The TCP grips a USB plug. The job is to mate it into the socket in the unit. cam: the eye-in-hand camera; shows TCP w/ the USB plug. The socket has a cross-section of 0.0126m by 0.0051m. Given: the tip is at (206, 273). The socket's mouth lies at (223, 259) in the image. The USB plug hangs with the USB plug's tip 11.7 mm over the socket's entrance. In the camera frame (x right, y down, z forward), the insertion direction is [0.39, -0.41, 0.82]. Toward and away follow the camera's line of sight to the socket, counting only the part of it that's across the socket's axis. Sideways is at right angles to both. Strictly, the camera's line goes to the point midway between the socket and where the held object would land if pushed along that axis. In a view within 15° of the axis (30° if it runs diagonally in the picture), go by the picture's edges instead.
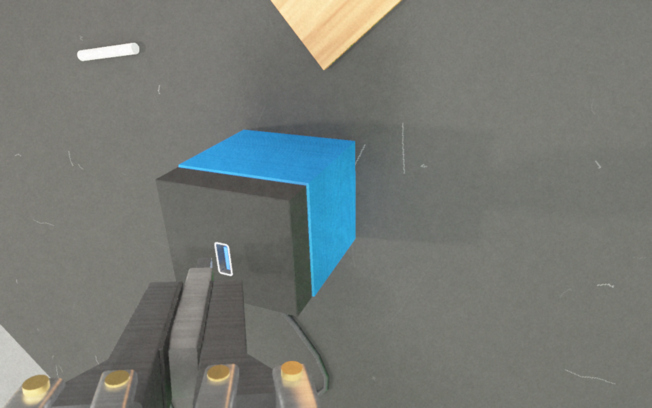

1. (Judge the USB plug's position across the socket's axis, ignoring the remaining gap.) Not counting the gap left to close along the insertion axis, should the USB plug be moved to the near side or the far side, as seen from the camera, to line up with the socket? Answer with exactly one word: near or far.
far
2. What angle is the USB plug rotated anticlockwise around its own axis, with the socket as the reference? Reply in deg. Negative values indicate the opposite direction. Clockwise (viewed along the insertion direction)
-3
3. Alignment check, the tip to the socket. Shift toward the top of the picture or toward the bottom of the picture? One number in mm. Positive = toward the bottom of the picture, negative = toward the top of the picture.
0.5
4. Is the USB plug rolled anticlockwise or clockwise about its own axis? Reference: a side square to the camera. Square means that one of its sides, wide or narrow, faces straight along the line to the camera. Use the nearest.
anticlockwise
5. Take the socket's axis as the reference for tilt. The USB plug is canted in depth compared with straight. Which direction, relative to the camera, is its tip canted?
Away from the camera
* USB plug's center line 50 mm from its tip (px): (186, 364)
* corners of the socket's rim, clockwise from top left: (215, 243), (227, 245), (231, 274), (220, 272)
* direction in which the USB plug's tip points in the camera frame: [-0.14, -0.32, 0.94]
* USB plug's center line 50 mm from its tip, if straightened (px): (92, 374)
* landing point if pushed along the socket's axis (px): (224, 256)
